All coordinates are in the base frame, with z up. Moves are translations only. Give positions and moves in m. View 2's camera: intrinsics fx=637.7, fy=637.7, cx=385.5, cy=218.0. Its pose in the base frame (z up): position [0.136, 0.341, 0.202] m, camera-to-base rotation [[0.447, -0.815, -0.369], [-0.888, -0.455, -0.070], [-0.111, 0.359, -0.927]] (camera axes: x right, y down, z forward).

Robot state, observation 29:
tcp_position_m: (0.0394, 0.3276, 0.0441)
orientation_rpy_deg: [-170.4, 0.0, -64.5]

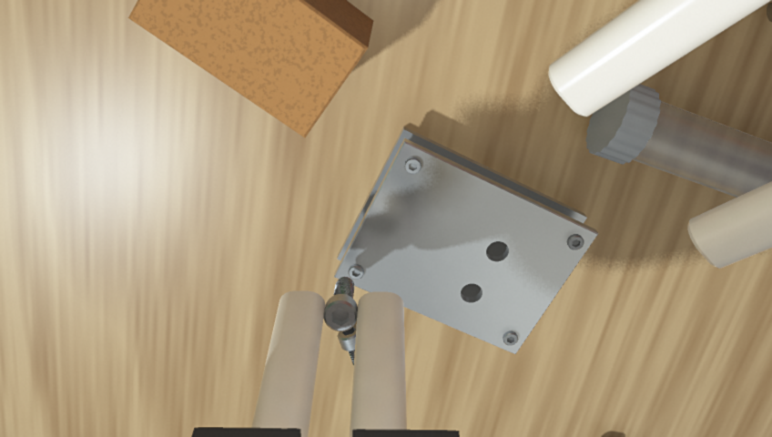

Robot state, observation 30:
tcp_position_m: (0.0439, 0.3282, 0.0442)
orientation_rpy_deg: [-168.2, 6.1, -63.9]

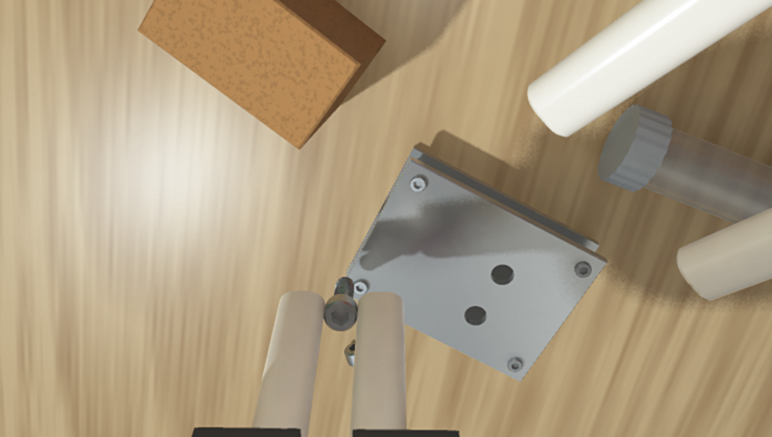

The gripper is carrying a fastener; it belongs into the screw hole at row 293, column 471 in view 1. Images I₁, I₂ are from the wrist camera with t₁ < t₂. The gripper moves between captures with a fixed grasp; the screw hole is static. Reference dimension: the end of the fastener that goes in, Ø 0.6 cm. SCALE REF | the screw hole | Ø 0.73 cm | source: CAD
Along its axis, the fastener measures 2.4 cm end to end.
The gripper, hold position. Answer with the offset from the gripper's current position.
(0.0000, 0.0000, 0.0000)
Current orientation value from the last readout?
[-168.2, 6.1, -63.9]
